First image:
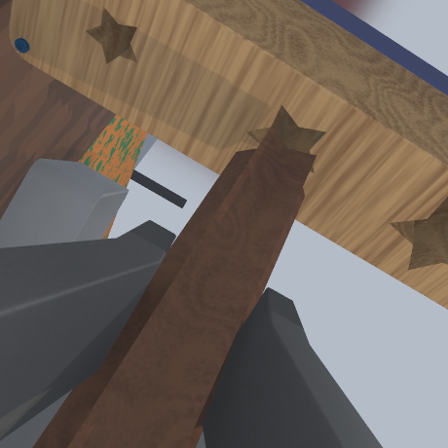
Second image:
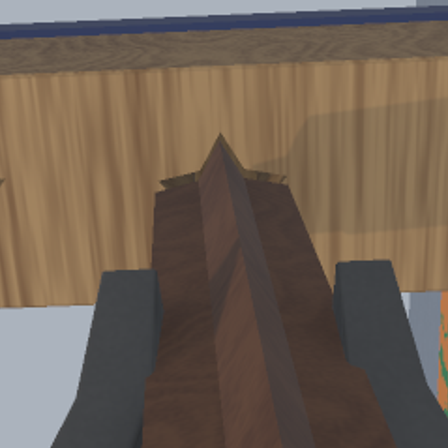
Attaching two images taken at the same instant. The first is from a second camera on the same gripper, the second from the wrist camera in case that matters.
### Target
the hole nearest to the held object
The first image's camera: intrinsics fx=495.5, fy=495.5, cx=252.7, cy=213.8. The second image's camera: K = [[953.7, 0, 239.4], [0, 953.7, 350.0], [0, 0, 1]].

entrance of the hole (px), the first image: (286, 143)
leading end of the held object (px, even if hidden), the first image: (278, 163)
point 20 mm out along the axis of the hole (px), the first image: (269, 183)
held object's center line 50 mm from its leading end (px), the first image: (206, 292)
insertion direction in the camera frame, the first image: [0.27, -0.62, 0.73]
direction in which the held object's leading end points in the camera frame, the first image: [0.33, -0.60, 0.73]
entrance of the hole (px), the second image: (223, 198)
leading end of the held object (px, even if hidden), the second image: (222, 207)
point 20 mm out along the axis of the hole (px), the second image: (222, 235)
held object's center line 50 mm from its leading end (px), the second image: (241, 321)
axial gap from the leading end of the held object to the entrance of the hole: 8.7 mm
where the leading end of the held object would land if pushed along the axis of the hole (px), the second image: (222, 192)
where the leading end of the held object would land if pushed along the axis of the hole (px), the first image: (285, 146)

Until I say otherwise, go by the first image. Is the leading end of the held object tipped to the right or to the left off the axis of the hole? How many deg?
right, 3 degrees

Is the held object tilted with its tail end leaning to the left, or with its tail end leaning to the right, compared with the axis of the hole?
left

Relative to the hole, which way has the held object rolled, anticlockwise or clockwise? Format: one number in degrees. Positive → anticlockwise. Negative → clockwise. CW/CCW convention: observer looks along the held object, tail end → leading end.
0

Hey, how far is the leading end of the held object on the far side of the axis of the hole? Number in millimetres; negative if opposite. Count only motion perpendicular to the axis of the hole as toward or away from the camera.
1.1
